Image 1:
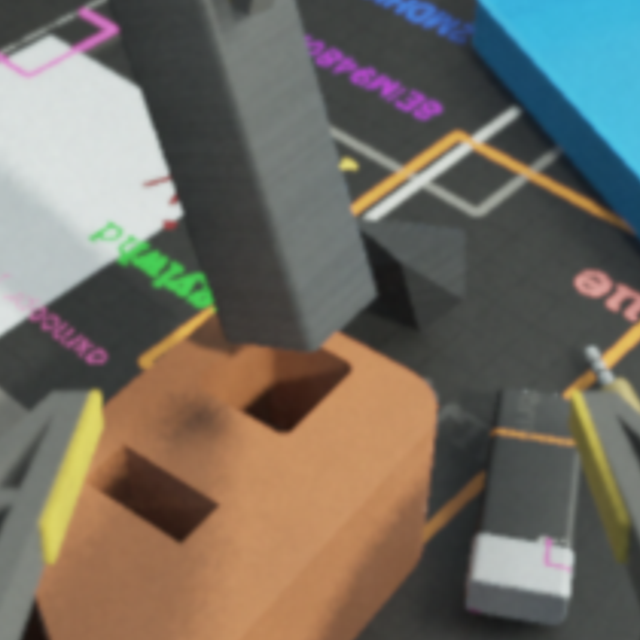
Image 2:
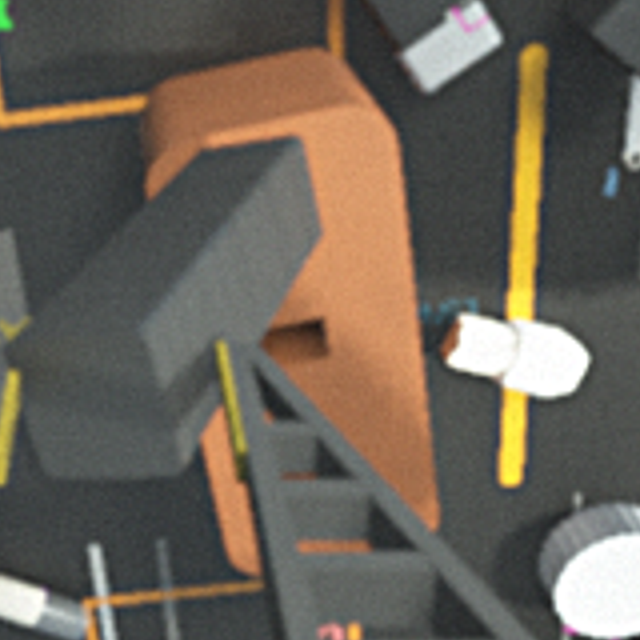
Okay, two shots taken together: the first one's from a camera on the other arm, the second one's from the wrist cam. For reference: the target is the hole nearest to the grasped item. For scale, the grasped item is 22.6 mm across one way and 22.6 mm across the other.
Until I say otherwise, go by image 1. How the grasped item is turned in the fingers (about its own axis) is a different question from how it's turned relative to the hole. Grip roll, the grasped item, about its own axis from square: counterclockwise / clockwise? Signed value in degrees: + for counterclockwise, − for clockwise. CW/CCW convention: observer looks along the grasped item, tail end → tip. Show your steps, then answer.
Across its tip, its midline runs from (255, 312) to (348, 321)
Square in the fingers, that would run from (267, 304) to (336, 330)
So it's rolled about 17° counterclockwise
Final answer: +17

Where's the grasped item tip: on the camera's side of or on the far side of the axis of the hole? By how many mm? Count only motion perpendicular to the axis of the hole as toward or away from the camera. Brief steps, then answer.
Image 1: tip at (300, 316), hole at (275, 374)
Image 2: tip at (259, 194), hole at (250, 202)
Let g be the gap along the axis, d the offset away from image 1's camera, and s the offset to the right in image 1
s ≈ 5.1 mm
In image 1 it looks 11.0 mm out along the axis: 0.68 g + 0.74 d - 0.01 s = 11.0
In image 2 it looks -0.9 mm out along the axis: 0.4 g - 0.78 d - 0.48 s = -0.9
Solving: g = 11.8 mm, d = 4.1 mm
Final answer: far side, 4.1 mm

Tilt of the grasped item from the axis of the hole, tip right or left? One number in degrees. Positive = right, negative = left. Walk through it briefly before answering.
Tip at (300, 316)
50 mm back along its center line: (223, 69)
If it were straight, that would be at (298, 100)
The difference has a component of 76.1 px left
At about 5.94 px/mm, that's 76.1 / 5.94 = 12.8 mm
Its tail end leans asin(12.8 / 50) = 15° that way, so its tip points right
Final answer: +15

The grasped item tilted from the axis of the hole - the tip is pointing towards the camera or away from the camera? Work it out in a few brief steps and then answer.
If it were straight, the grasped item would be seen about 45° from end-on
It's seen about 64° from end-on
Its tail end leans 64 - 45 = 19° away from the camera, so its tip points towards the camera
Final answer: towards

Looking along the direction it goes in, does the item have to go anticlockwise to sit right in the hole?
No

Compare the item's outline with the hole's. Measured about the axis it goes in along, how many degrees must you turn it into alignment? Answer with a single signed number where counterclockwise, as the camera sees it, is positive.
-4 degrees
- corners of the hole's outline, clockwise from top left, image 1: (191, 383), (265, 316), (358, 366), (285, 438)
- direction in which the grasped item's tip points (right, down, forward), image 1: [0.26, 0.84, 0.48]
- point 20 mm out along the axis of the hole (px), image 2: (262, 241)
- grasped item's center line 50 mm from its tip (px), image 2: (173, 304)
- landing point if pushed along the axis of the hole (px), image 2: (252, 173)
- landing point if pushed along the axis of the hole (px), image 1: (301, 359)

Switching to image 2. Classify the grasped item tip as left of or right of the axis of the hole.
right

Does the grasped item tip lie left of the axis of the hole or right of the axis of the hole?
right
